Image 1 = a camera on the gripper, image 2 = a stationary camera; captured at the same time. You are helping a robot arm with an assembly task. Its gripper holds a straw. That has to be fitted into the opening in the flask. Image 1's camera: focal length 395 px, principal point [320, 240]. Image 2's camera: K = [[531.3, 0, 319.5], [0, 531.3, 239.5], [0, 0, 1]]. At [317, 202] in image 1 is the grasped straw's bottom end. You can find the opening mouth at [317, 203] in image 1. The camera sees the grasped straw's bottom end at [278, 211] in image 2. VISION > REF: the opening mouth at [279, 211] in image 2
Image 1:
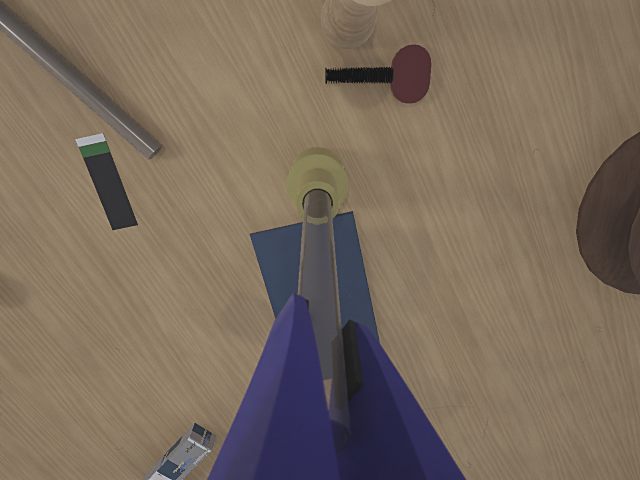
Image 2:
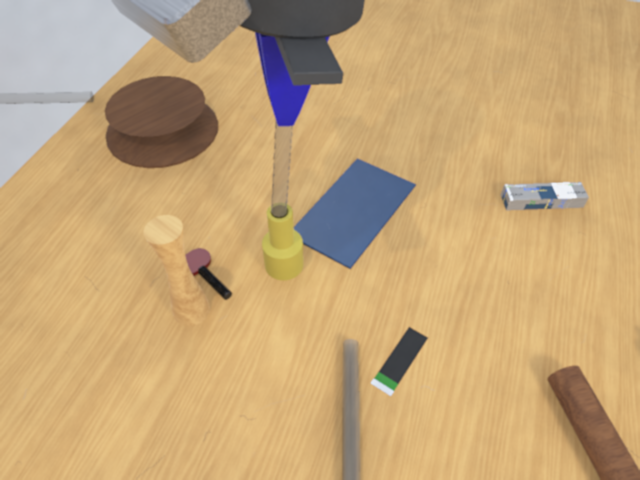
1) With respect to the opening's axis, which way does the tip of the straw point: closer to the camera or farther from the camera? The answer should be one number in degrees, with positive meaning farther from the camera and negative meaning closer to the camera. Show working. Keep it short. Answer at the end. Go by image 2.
Tip at [278, 211]
50 mm back along its center line: [282, 152]
If it were straight, that would be at [274, 157]
The difference has a component of 4.4 px farther from the camera
At about 1.08 px/mm, that's 4.4 / 1.08 = 4.1 mm
Its tail end leans asin(4.1 / 50) = 5° that way, so its tip points closer to the camera
So: -5
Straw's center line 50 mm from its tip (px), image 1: [318, 267]
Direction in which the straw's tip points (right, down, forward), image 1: [-0.01, -0.47, 0.88]
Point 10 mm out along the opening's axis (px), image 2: [278, 201]
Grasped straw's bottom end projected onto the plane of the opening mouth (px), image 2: [278, 212]
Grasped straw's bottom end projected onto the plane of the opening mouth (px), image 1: [317, 201]
